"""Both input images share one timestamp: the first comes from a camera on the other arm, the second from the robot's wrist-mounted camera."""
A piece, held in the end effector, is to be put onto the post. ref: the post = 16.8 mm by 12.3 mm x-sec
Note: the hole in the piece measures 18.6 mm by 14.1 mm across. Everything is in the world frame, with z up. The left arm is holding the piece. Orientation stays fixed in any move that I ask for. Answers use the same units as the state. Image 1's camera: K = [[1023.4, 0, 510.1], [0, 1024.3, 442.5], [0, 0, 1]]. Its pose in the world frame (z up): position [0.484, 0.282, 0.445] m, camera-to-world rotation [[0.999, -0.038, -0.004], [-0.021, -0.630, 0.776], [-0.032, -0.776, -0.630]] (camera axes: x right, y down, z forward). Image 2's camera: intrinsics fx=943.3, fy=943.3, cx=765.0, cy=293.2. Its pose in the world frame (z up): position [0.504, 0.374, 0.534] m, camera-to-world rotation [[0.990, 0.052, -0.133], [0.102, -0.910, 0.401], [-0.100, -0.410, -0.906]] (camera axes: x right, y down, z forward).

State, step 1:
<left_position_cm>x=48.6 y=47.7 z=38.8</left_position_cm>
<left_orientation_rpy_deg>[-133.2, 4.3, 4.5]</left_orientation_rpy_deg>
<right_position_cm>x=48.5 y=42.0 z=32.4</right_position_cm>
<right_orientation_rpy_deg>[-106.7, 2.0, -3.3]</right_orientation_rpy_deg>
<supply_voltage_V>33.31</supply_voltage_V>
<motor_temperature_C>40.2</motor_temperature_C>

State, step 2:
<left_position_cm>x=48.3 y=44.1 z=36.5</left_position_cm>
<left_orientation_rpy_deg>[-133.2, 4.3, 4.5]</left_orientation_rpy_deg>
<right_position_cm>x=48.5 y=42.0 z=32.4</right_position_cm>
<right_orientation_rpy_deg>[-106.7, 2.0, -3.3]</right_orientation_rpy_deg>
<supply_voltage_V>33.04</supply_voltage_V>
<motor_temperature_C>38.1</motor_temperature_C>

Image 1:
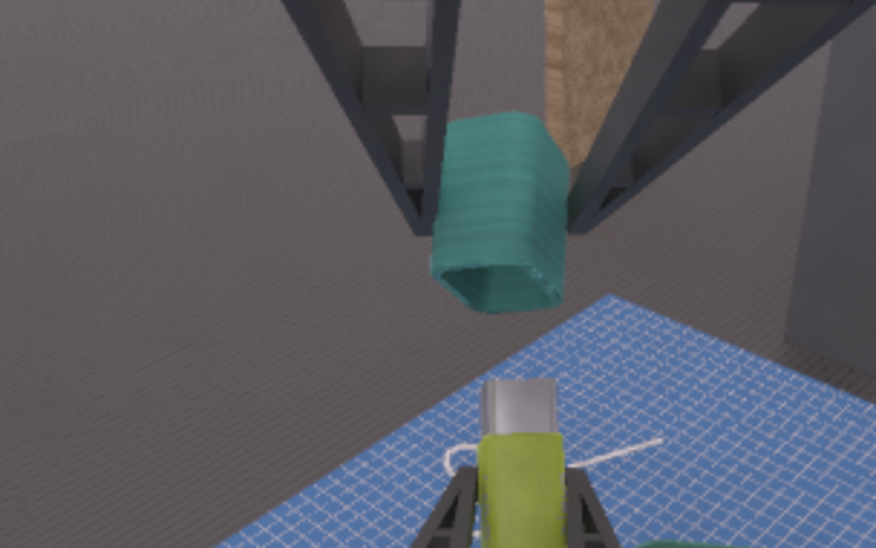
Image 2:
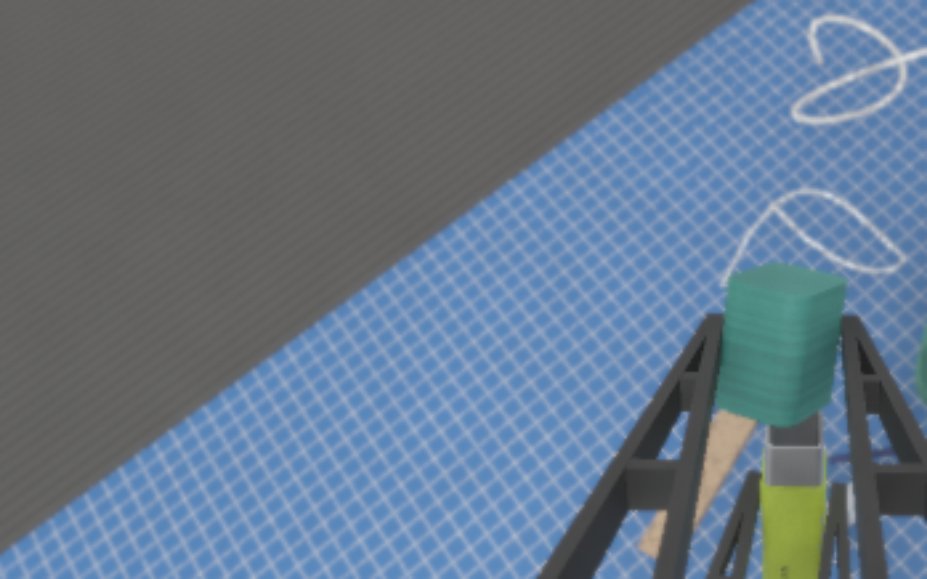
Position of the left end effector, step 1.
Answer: x=48.6 y=47.7 z=38.8
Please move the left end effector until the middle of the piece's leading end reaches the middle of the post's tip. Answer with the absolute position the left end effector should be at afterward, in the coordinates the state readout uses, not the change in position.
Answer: x=48.5 y=44.2 z=34.5
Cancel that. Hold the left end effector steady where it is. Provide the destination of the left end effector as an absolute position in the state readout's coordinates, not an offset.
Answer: x=48.3 y=44.1 z=36.5
